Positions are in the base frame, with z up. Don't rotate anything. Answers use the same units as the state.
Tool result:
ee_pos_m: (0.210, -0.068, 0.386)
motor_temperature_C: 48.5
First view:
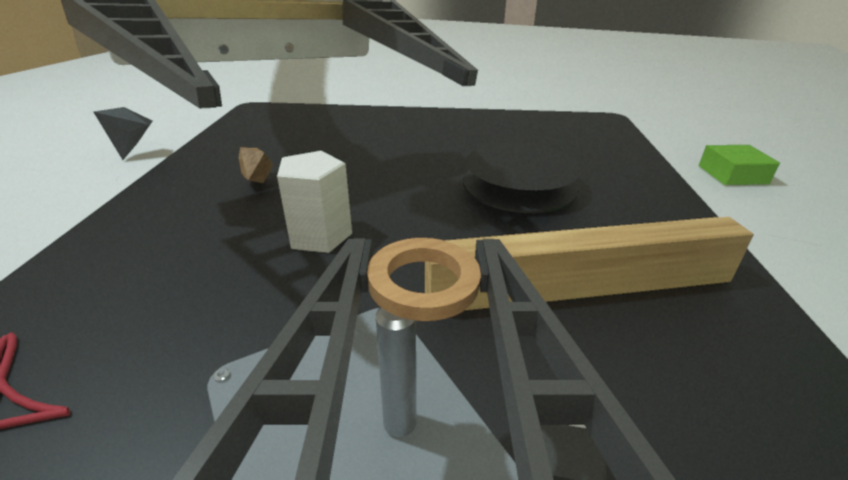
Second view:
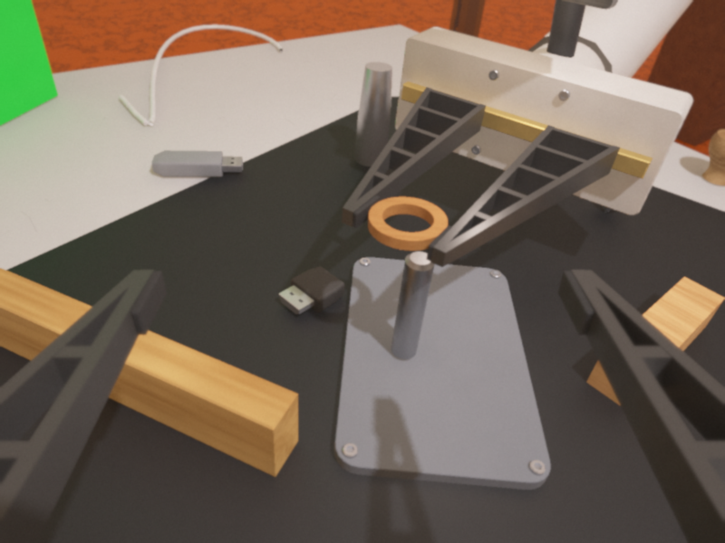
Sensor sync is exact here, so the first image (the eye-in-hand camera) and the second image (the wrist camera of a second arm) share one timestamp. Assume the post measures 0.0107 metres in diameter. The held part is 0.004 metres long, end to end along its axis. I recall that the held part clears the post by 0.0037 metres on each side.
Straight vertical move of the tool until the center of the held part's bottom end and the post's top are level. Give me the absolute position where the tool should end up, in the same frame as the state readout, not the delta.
(0.210, -0.068, 0.376)
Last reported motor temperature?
48.5 C
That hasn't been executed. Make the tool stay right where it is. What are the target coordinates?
(0.210, -0.068, 0.386)
